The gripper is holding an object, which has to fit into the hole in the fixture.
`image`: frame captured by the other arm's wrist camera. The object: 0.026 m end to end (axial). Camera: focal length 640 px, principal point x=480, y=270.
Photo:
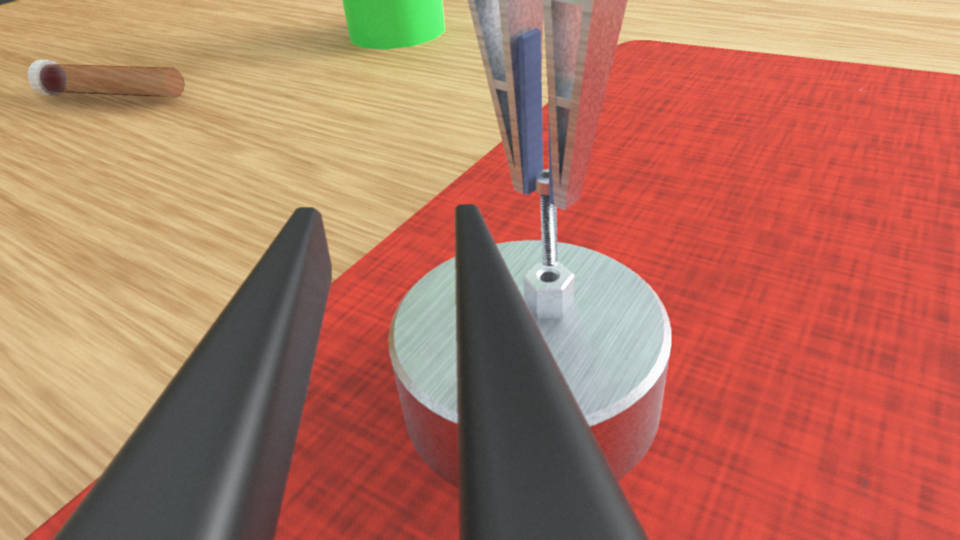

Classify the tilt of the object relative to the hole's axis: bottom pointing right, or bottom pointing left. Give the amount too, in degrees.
right, 1°
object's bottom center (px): x=549, y=262
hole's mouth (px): x=548, y=275
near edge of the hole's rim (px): x=548, y=280
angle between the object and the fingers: 1°
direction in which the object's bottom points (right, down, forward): [0.08, 0.79, 0.61]
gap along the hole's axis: 3.6 mm
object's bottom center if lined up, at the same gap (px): x=548, y=264
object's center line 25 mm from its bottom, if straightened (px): x=548, y=178
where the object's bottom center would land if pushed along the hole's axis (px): x=550, y=273
